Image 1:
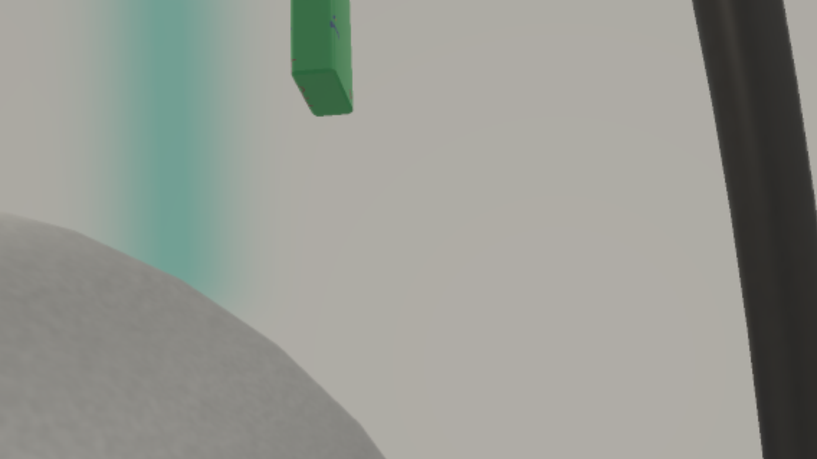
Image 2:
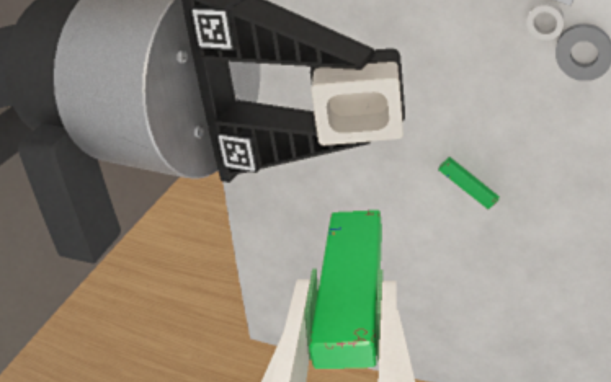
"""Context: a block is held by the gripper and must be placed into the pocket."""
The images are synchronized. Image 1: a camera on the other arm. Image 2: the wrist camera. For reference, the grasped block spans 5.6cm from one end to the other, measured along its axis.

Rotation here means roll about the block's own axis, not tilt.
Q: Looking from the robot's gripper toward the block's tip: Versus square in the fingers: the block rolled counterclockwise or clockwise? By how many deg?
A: Counterclockwise, 4°

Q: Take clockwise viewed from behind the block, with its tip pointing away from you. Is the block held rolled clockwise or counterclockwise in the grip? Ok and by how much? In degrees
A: Counterclockwise, 4°
